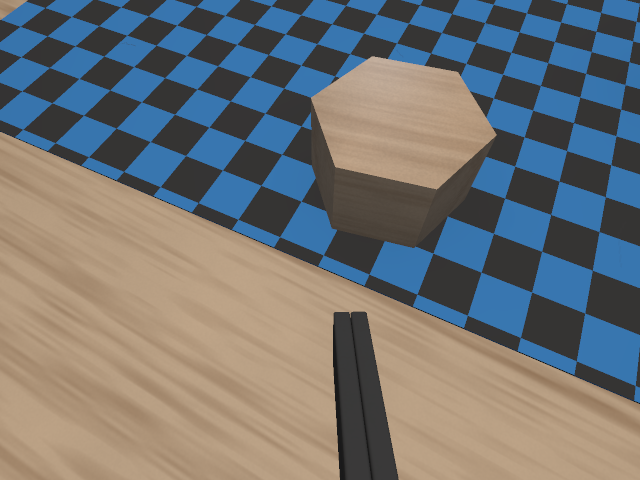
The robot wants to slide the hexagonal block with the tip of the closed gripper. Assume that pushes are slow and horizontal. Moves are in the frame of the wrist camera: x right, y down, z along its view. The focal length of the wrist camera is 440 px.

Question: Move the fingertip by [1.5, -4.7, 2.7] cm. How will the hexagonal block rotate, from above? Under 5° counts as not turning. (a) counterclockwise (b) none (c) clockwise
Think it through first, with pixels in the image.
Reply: The push goes from [349, 334] to [384, 190].
In the image, it goes mostly up.
The center of mass is at [393, 152]. Projected to the push's height, it's at [390, 165].
The push's line passes through the center of mass.
Pushing up, through the center of mass, slides it with almost no turn.
Answer: b

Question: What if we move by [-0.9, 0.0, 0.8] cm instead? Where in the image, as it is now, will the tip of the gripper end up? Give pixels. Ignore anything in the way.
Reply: [320, 329]
